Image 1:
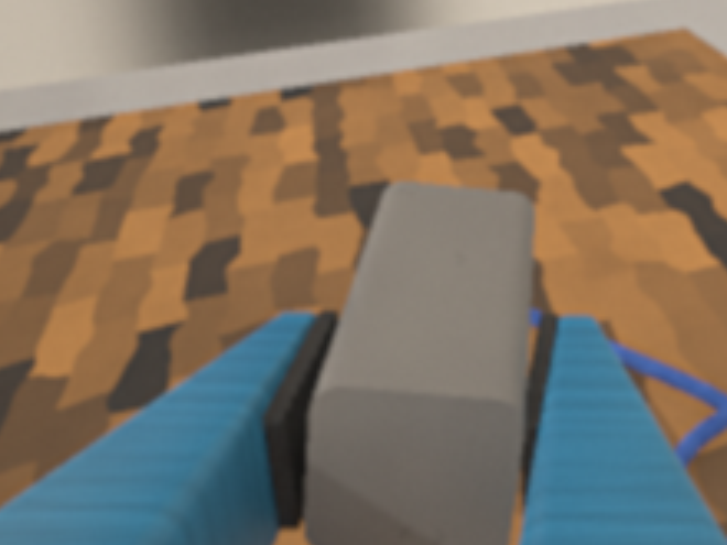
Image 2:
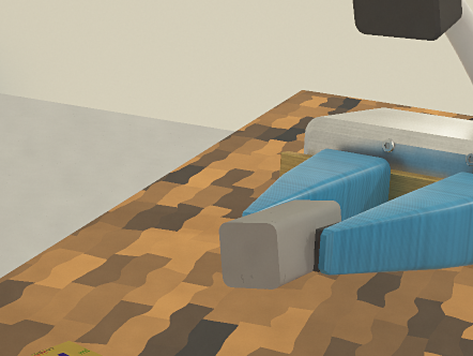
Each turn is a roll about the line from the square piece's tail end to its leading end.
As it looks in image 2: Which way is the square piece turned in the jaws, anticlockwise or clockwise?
anticlockwise

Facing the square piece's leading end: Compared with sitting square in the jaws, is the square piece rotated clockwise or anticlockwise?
anticlockwise

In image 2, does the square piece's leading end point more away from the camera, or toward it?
toward

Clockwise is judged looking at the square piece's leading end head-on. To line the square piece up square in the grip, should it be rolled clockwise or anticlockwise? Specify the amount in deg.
9 degrees clockwise

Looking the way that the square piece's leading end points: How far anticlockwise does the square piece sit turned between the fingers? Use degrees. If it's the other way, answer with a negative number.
-9
